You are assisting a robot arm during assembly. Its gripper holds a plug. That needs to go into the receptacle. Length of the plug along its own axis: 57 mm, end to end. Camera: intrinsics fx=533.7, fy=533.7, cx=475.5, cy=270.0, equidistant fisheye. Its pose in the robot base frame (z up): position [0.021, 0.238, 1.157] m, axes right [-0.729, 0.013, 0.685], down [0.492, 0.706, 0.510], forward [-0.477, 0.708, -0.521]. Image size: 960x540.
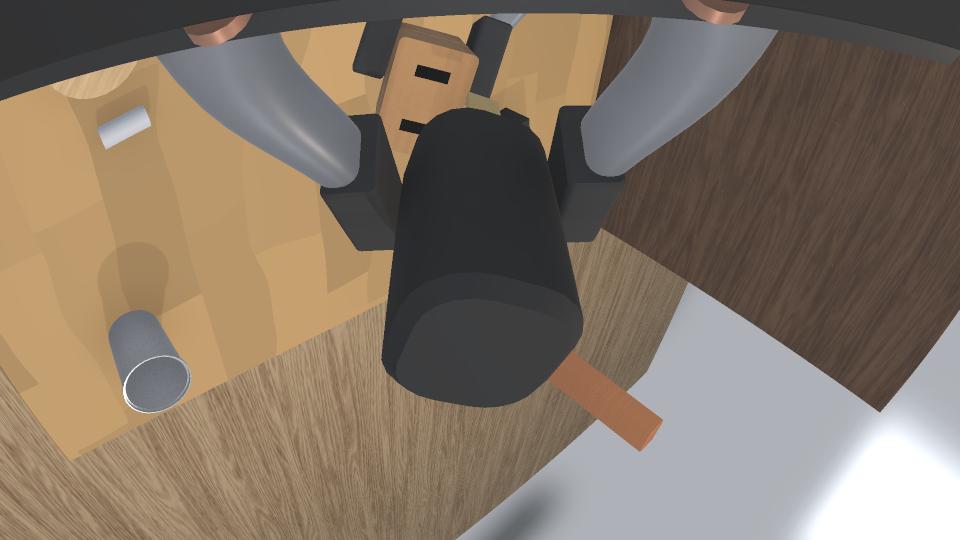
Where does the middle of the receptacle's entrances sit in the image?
(424, 101)
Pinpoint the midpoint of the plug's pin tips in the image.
(470, 125)
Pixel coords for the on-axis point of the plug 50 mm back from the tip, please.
(478, 316)
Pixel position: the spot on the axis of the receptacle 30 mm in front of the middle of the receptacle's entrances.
(434, 144)
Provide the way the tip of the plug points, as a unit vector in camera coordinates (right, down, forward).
[-0.03, -0.70, 0.71]
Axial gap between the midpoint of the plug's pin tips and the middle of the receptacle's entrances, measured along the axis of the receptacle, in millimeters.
Unclear when looking along the axis: about 3 to 16 mm. A look from the side would settle it.
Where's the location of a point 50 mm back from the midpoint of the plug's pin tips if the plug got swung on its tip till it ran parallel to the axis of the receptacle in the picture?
(527, 247)
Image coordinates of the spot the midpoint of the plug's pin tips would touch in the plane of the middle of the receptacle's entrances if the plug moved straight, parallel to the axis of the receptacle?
(463, 110)
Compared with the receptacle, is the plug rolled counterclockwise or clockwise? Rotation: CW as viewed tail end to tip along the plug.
clockwise
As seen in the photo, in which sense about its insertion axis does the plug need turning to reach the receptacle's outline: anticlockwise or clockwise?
anticlockwise
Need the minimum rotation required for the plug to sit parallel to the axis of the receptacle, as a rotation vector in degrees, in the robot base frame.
[9, -7, -8]
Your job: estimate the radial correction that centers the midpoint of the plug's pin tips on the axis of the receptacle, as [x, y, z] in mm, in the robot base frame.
[6.6, -2.7, -5.3]
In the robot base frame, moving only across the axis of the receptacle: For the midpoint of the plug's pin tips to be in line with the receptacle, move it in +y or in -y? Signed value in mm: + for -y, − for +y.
2.7
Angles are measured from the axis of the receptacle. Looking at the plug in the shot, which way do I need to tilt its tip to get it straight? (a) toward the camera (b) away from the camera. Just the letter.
b
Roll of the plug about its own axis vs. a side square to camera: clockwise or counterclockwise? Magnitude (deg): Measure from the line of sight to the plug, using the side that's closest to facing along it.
clockwise, 22.9°
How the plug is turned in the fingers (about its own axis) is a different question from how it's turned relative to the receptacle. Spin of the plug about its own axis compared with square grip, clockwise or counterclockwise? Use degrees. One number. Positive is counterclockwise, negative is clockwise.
-22.9
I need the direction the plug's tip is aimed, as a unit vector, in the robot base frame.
[-0.66, 0.01, -0.75]
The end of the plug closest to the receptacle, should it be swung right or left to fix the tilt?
It should be swung left.
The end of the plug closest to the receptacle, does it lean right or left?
It leans right.
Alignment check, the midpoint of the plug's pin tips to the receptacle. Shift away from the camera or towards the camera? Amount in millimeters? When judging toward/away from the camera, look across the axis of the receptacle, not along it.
towards, 4.9 mm
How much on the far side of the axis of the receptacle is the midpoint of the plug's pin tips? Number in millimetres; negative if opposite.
4.9
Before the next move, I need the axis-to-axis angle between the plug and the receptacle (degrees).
13.9°
